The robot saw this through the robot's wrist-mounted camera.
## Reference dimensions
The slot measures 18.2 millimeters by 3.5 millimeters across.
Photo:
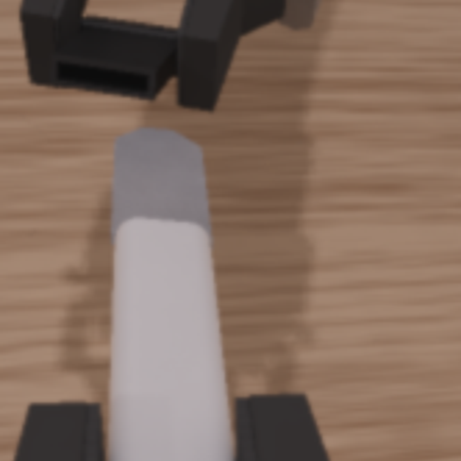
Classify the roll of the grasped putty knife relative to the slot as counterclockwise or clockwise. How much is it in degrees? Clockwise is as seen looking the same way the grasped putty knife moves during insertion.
clockwise, 1°
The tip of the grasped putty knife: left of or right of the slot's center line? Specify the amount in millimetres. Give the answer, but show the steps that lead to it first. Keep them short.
Leading end at (157, 130), slot at (102, 77)
Gap along the axis ≈ 3.7 mm
Pushed straight in, it lands at (160, 126)
Its miss has a component of 56.5 px right
Scale that way ≈ 5.0 px/mm
Offset = 56.5 / 5.0 = 11.3 mm
Final answer: right, 11.3 mm
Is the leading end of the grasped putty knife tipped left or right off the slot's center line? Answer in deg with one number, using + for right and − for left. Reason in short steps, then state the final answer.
Leading end at (157, 130)
50 mm back along its center line: (162, 251)
If it were straight, that would be at (101, 208)
The difference has a component of 57.3 px right
At about 6.2 px/mm, that's 57.3 / 6.2 = 9.2 mm
Its rear end leans asin(9.2 / 50) = 11° that way, so its leading end points left
Final answer: -11
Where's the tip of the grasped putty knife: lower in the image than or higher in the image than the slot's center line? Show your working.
Leading end at (157, 130), slot at (102, 77)
Gap along the axis ≈ 3.7 mm
Pushed straight in, it lands at (160, 126)
Its miss has a component of 46.9 px down in the image
Scale that way ≈ 5.22 px/mm
Offset = 46.9 / 5.22 = 9.0 mm
Final answer: lower
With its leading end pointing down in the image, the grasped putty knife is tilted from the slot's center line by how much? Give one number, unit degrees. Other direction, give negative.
-8
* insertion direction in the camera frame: [0.14, -0.50, 0.86]
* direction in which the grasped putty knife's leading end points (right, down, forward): [-0.05, -0.62, 0.78]
